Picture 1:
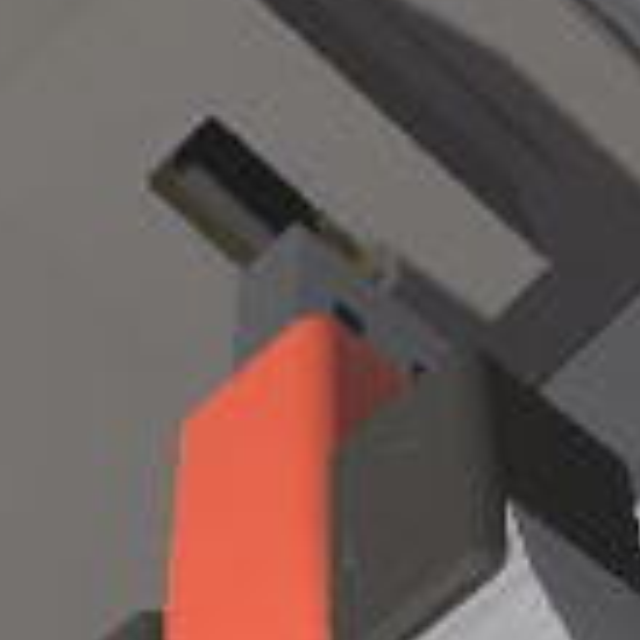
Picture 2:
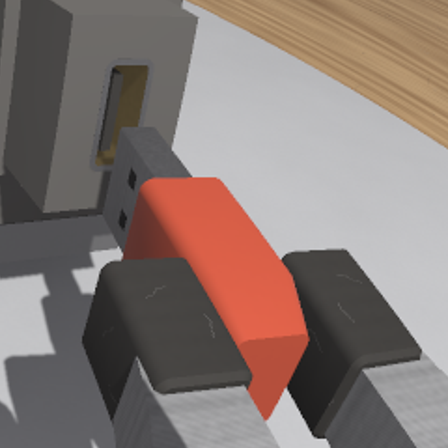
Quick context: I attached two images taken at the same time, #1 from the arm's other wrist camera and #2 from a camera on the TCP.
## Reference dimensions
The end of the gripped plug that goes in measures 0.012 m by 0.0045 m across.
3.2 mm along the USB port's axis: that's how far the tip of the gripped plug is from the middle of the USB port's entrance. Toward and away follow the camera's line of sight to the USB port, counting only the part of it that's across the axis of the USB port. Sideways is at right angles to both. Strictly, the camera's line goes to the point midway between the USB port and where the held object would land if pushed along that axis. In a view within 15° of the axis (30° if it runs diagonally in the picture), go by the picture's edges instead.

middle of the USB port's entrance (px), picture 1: (267, 227)
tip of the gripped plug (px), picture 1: (354, 317)
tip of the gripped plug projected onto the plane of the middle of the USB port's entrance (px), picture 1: (349, 292)
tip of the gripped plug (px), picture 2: (128, 172)
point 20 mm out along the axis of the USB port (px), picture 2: (220, 205)
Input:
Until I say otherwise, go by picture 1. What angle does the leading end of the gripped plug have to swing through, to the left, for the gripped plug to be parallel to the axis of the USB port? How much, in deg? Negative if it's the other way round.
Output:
5
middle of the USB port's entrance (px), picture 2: (121, 116)
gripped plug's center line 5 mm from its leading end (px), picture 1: (355, 370)
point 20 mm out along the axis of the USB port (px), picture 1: (291, 394)
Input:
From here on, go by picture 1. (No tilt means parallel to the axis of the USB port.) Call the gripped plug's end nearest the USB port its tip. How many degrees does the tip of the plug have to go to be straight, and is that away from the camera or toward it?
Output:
8°, away from the camera
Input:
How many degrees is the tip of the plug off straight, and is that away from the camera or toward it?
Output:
8°, toward the camera
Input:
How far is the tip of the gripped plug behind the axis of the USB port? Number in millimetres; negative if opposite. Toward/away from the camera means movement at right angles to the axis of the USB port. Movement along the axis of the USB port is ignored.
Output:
4
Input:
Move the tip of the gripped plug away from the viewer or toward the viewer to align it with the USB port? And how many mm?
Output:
toward, 4 mm
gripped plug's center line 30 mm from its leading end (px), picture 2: (238, 356)
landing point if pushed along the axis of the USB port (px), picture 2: (115, 159)
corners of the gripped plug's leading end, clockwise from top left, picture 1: (235, 274), (297, 218), (471, 357), (409, 410)
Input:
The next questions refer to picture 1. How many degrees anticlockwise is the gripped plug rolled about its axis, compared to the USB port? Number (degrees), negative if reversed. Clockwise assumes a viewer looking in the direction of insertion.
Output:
2
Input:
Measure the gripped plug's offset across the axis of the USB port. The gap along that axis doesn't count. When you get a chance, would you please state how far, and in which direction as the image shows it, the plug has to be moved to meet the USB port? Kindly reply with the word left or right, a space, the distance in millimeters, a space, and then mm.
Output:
left 4 mm
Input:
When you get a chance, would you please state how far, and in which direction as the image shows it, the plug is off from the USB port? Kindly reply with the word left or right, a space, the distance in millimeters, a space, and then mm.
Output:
right 4 mm
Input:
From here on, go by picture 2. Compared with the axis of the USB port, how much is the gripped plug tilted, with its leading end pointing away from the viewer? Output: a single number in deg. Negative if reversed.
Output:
5
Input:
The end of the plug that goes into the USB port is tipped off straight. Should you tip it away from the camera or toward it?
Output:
toward
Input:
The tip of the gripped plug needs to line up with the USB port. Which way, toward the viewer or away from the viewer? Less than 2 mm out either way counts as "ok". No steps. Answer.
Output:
toward
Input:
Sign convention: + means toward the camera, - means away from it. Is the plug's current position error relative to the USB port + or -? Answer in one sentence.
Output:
The error is -.
